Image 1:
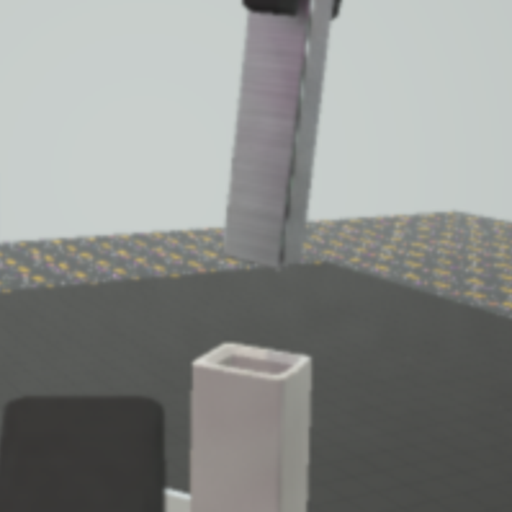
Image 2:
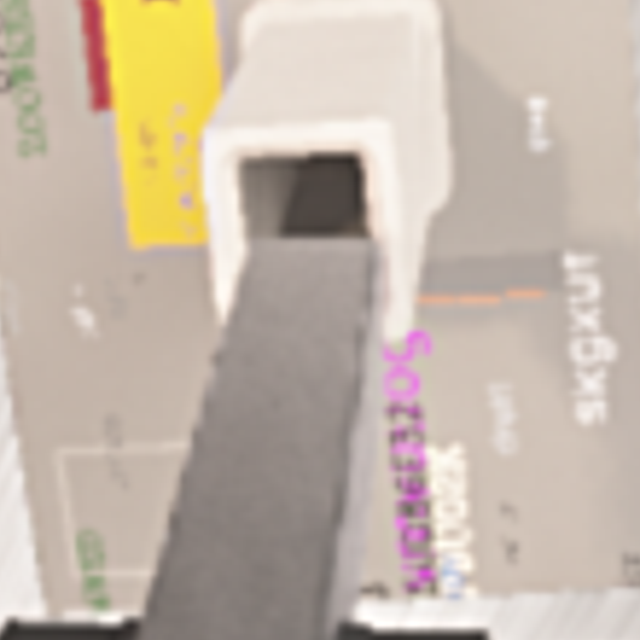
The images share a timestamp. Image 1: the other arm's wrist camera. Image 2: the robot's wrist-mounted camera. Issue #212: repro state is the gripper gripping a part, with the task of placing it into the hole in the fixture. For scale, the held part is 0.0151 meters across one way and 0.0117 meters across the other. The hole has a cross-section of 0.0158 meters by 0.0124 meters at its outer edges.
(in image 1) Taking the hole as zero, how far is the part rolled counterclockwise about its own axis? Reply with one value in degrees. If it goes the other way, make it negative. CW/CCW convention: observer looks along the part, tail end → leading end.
-4
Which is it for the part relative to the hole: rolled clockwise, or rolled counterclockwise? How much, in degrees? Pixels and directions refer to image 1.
4 degrees clockwise
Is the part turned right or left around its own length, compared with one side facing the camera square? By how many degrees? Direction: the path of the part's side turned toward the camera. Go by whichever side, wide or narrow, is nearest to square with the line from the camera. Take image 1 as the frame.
25 degrees left
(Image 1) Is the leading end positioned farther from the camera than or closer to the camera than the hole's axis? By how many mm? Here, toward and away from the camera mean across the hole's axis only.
2.9 mm farther
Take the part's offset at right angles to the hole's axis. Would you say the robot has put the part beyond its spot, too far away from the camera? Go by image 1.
Yes
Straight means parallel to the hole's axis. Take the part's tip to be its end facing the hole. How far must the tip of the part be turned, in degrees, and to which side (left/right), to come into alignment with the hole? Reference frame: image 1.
5 degrees, right
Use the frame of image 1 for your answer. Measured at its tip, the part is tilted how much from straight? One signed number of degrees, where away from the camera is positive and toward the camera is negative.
+2°
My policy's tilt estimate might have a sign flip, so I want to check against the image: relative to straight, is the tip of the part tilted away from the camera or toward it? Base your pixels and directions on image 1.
The tip is tilted away from the camera.
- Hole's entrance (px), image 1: (252, 359)
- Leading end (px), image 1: (261, 259)
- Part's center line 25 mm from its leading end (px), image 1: (274, 149)
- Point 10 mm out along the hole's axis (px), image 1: (254, 315)
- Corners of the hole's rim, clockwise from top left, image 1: (209, 361), (231, 347), (296, 358), (275, 373)
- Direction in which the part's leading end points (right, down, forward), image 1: [-0.09, 0.98, 0.15]
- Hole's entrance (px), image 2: (304, 237)
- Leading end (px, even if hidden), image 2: (316, 315)
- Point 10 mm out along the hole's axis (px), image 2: (294, 271)
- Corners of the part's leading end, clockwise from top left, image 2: (253, 241), (374, 242), (378, 387), (260, 386)
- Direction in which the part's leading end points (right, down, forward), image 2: [-0.02, -0.30, 0.96]
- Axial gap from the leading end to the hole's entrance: 22.2 mm
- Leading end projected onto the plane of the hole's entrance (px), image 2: (338, 237)
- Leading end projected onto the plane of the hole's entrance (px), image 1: (258, 356)
